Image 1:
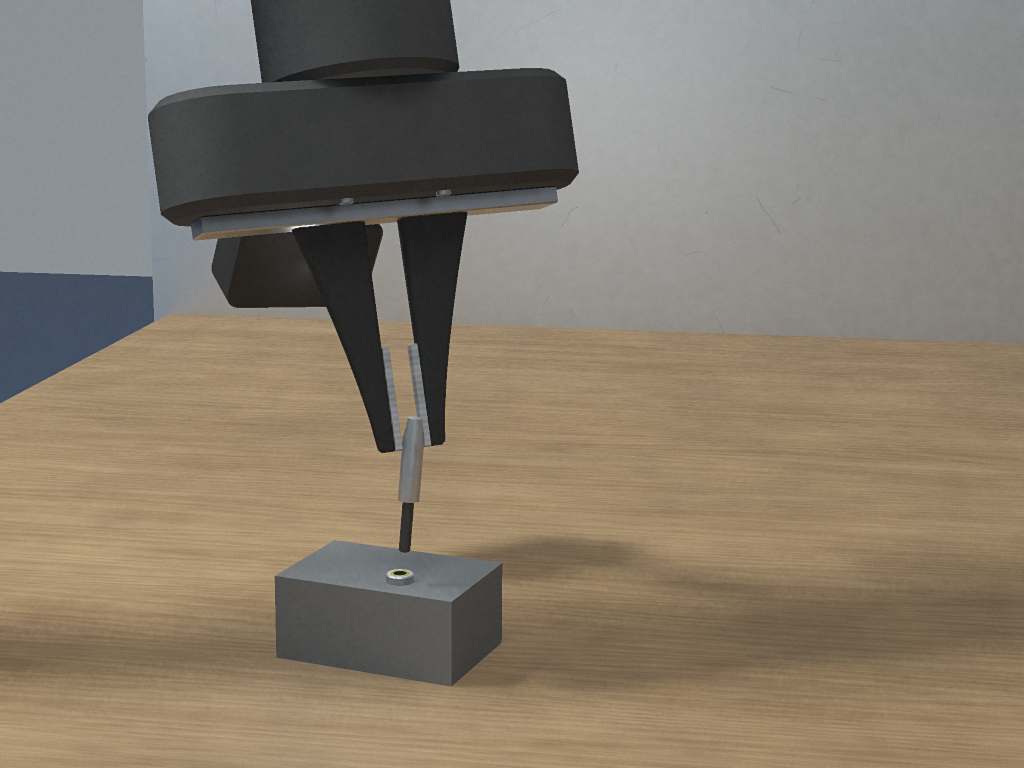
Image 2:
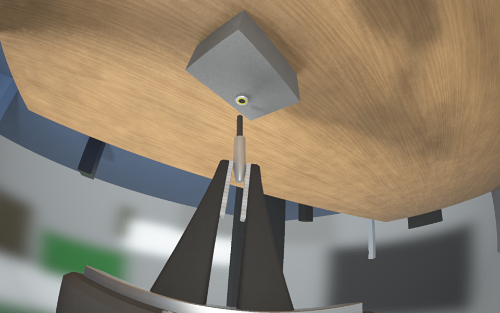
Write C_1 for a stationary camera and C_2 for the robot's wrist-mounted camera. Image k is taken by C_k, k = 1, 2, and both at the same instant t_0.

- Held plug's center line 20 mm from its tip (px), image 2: (239, 141)
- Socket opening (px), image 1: (399, 573)
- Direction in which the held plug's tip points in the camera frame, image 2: [-0.02, -0.90, 0.43]
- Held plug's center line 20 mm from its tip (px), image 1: (409, 494)
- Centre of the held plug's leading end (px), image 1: (404, 551)
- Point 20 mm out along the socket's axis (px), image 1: (399, 517)
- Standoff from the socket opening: 9.3 mm

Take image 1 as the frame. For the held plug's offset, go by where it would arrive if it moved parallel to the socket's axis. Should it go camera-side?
No.

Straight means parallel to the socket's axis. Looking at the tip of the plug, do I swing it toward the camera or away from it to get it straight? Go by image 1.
Away
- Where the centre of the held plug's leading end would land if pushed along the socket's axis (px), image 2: (241, 105)
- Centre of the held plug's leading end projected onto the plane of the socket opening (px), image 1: (404, 577)

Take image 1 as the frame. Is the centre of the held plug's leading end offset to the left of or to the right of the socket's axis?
Right
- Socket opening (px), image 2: (241, 101)

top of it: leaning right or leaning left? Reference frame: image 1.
right
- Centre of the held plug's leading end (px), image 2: (239, 116)
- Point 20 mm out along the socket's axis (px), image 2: (239, 124)
